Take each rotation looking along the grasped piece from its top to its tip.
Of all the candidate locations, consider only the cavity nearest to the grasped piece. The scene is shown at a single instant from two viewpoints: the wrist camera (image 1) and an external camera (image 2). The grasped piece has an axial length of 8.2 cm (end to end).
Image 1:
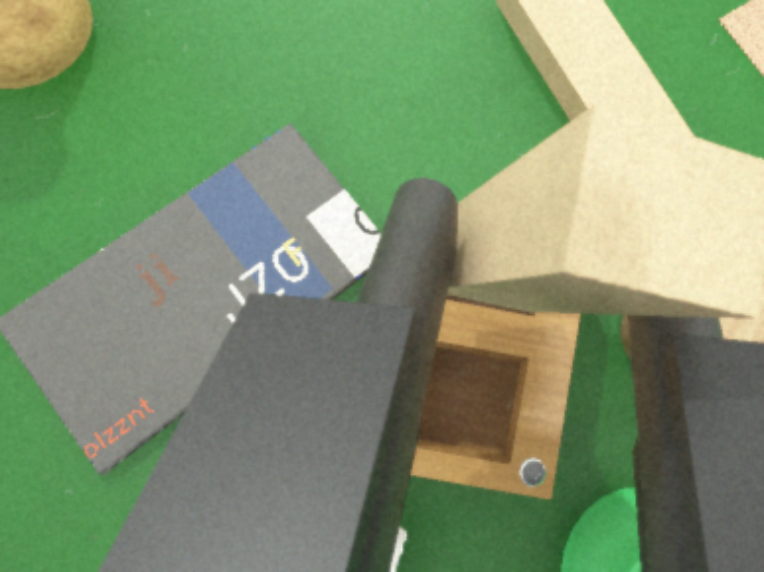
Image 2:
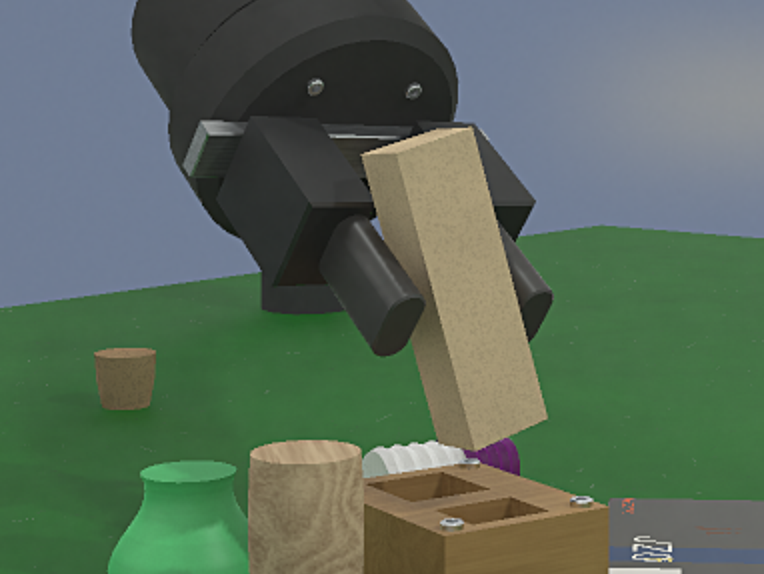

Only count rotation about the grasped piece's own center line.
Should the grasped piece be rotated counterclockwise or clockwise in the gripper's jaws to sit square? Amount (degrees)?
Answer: 6 degrees counterclockwise
